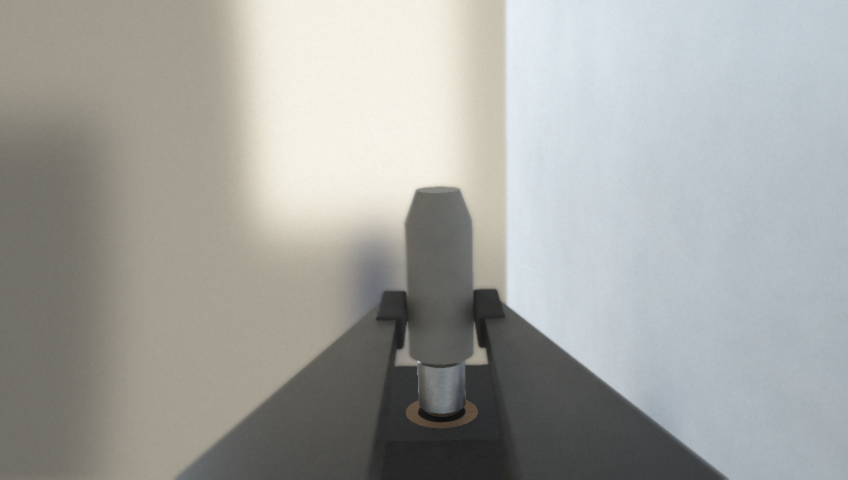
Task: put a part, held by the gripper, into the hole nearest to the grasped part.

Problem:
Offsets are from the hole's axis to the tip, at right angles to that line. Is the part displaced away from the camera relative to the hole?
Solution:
No
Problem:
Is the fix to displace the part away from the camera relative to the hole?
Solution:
Yes
